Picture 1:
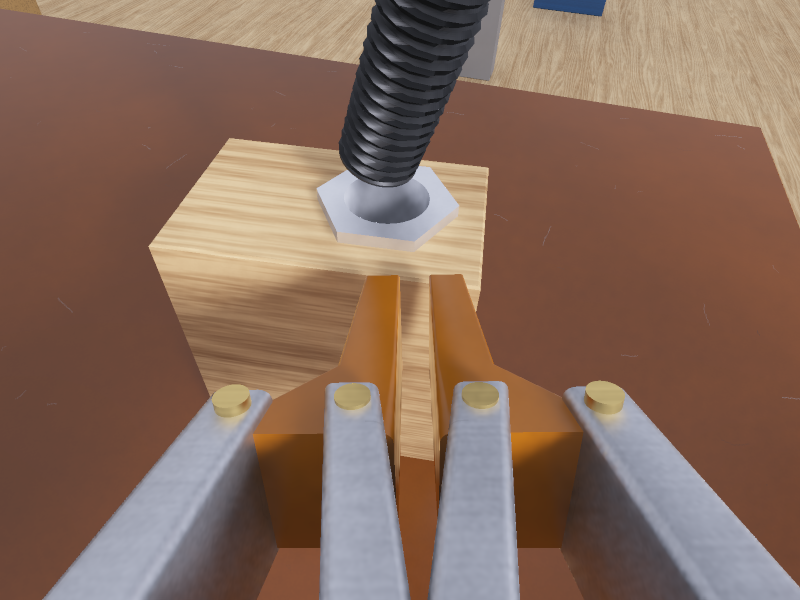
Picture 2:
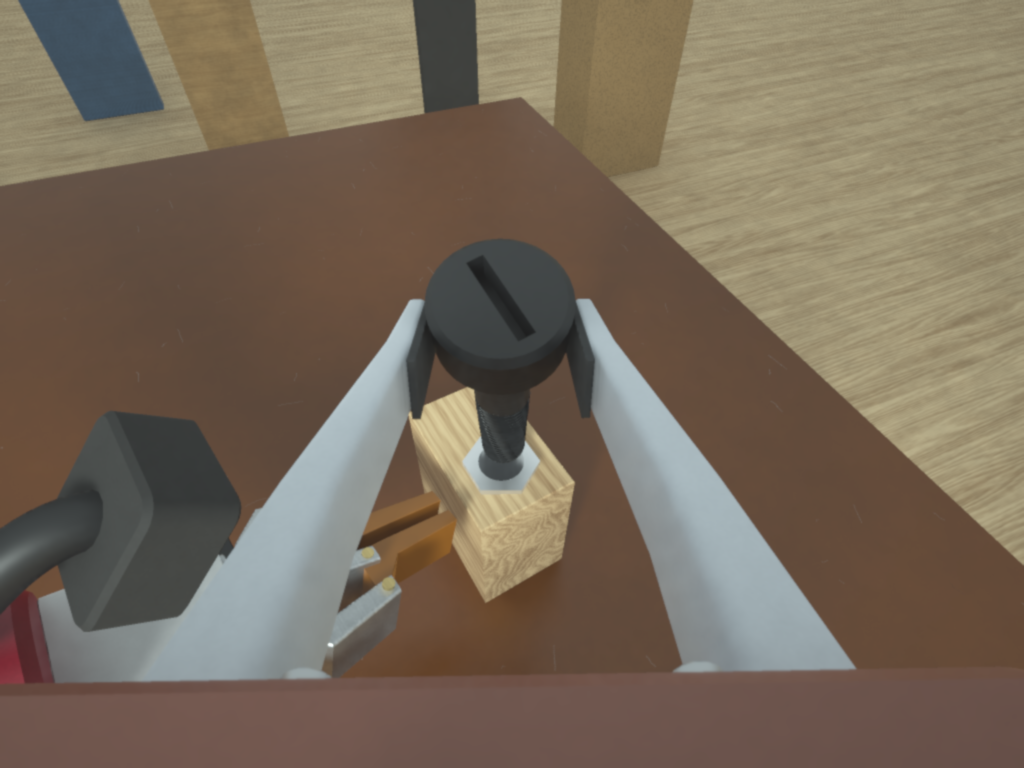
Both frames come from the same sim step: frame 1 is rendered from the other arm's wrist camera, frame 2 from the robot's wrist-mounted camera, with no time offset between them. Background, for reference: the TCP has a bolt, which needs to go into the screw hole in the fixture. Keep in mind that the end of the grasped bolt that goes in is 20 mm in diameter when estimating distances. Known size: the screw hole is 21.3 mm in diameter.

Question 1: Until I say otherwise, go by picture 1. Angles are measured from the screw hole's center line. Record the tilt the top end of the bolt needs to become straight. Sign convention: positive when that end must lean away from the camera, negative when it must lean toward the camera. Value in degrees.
12.6°
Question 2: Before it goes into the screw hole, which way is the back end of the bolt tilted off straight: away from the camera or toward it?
The back end is tilted 12.6° toward the camera.
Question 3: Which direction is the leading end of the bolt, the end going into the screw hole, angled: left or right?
left
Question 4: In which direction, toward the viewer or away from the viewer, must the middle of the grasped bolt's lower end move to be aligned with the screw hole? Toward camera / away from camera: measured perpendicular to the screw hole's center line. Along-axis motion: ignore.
toward
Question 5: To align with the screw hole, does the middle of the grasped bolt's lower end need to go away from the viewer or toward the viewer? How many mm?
toward, 3.3 mm
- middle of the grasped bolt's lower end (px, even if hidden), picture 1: [378, 158]
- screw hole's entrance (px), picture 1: [387, 196]
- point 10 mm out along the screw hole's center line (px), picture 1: [387, 161]
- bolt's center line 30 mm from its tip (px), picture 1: [416, 46]
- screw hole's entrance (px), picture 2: [501, 461]
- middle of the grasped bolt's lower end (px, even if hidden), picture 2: [503, 443]
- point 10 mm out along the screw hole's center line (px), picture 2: [501, 448]
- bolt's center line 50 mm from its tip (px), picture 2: [502, 404]
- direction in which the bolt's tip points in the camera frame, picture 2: [-0.01, 0.38, 0.92]
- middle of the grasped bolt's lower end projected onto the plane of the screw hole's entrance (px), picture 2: [503, 453]
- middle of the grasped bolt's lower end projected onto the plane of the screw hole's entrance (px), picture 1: [377, 189]
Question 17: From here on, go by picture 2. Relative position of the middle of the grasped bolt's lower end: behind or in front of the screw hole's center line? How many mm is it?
behind, 3.9 mm
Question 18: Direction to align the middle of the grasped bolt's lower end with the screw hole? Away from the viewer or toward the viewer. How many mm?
toward, 3.9 mm
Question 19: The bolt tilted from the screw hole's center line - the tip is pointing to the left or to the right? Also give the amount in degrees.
right, 0.4°
